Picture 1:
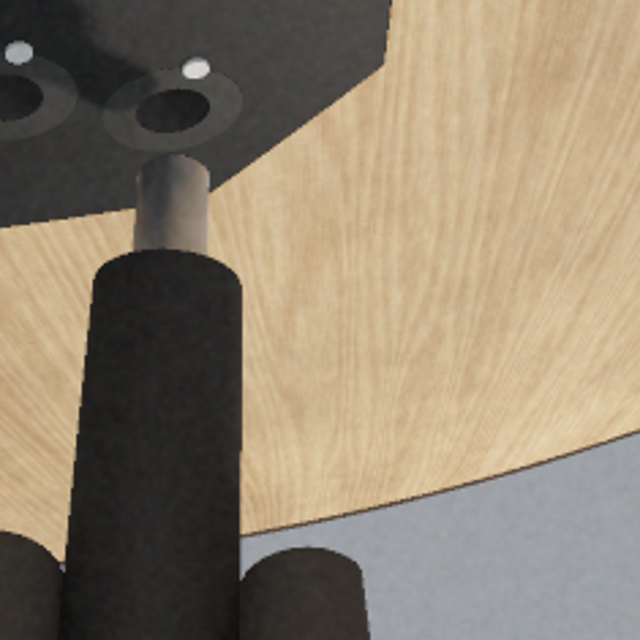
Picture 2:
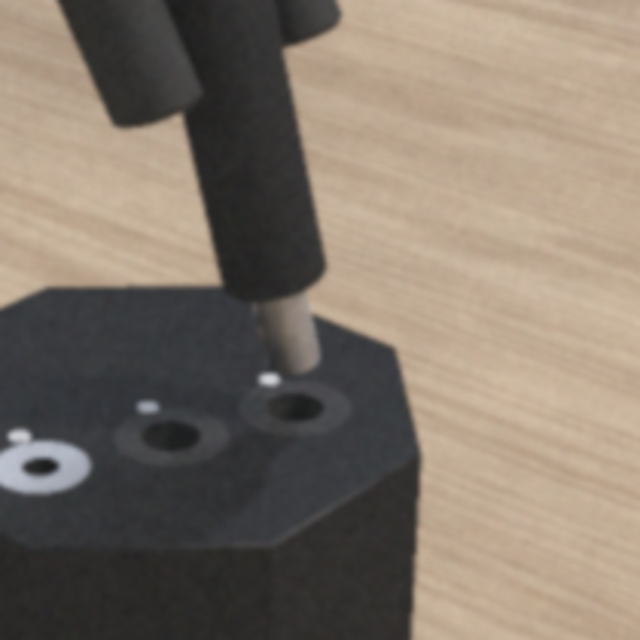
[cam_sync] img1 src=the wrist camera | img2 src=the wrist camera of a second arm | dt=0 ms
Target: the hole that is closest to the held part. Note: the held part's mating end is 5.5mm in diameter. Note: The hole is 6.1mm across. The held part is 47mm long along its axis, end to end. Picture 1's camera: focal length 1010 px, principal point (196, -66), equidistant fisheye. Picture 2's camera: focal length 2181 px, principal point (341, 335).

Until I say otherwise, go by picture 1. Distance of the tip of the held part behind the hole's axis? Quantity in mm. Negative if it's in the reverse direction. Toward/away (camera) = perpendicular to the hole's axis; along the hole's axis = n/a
0.4

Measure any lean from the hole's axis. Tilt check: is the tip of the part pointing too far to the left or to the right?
right

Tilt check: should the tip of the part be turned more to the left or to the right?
left

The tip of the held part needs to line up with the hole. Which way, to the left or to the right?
Right

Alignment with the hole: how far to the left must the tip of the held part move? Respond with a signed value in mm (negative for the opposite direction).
-0.7

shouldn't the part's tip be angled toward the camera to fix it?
yes

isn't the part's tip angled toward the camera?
no
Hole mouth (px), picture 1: (172, 111)
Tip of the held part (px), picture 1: (174, 168)
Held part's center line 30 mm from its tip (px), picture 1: (153, 541)
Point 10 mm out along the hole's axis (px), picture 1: (192, 217)
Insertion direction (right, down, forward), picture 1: [-0.16, -0.69, 0.70]
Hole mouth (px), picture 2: (294, 407)
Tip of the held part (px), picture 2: (294, 366)
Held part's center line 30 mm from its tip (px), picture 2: (236, 100)
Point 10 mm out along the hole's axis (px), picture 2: (296, 321)
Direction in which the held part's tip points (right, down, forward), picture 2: [0.17, 0.84, 0.52]
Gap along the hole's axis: 5.2 mm
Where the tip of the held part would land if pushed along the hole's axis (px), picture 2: (293, 411)
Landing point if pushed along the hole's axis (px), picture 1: (164, 115)

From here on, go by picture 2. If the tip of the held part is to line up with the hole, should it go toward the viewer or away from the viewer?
Away

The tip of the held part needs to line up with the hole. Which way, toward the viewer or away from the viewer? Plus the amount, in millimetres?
Away, 0.8 mm
